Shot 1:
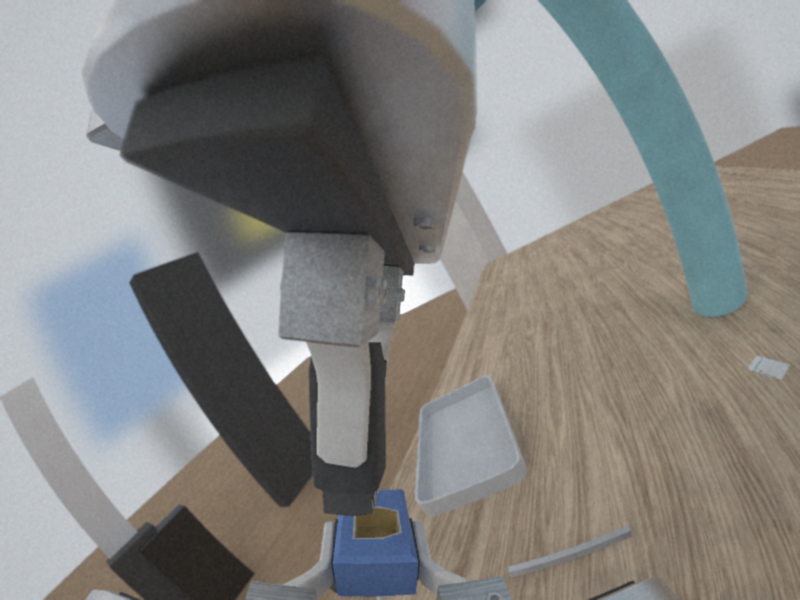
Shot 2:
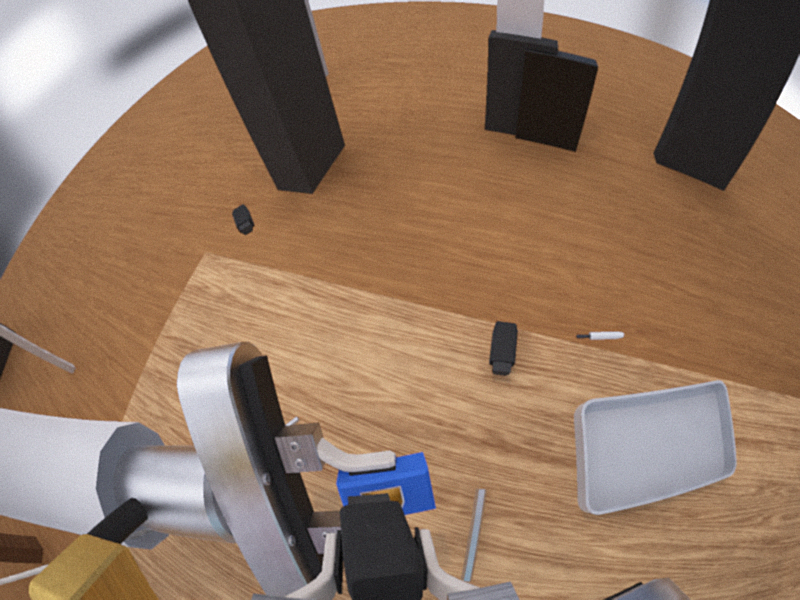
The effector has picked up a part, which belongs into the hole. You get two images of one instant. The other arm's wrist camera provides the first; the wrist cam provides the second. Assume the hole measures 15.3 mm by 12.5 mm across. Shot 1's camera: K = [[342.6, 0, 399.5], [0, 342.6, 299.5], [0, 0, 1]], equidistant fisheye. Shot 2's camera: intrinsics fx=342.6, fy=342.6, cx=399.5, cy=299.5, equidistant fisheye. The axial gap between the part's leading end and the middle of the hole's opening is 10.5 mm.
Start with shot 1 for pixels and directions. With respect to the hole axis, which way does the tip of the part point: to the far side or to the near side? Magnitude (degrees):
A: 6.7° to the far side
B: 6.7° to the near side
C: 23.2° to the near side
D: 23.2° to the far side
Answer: B
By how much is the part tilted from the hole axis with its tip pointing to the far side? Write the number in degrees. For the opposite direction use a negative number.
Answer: -6.7
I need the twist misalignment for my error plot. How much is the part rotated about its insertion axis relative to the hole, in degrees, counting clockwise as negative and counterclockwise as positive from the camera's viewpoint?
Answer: -9.9°
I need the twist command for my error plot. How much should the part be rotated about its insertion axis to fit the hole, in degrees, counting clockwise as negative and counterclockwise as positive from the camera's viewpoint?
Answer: 9.9°
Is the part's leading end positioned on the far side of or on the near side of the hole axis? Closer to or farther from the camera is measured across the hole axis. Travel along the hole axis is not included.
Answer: near side
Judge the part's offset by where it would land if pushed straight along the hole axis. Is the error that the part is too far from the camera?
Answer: No
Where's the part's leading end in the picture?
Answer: (353, 503)
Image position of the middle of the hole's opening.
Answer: (376, 522)
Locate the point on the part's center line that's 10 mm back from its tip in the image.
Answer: (351, 471)
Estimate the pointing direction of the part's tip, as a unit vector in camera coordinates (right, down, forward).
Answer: [0.00, 0.99, -0.10]
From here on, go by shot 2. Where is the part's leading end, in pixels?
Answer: (368, 507)
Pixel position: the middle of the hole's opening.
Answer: (383, 502)
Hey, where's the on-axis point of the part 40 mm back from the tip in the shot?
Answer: (385, 582)
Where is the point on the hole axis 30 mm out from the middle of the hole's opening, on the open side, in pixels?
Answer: (387, 550)
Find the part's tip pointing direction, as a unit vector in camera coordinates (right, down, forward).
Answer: [-0.19, 0.00, 0.98]
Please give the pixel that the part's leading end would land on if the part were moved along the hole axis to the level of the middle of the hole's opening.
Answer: (368, 492)
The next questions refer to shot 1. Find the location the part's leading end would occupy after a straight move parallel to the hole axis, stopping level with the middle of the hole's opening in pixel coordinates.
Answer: (355, 531)
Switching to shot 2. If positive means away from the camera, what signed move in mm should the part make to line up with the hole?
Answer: +5 mm
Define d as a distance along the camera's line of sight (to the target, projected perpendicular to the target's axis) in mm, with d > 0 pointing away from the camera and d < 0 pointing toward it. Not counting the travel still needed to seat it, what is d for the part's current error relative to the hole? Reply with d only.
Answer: -5
